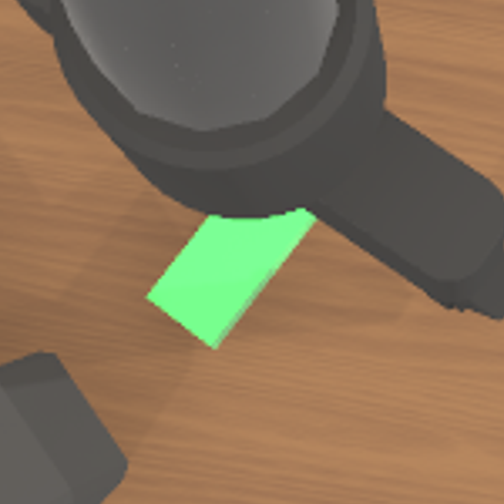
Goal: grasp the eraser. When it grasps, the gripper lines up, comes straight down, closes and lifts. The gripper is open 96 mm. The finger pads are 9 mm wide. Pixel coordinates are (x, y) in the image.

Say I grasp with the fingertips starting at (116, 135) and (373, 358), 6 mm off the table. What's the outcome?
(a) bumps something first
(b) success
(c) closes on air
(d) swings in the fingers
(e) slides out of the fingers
b
